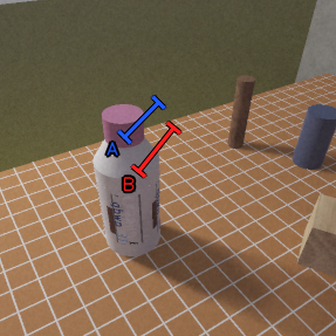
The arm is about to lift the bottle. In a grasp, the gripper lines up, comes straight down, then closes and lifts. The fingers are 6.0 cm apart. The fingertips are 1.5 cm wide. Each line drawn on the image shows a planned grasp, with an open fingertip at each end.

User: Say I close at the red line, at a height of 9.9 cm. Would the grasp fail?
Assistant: Yes.
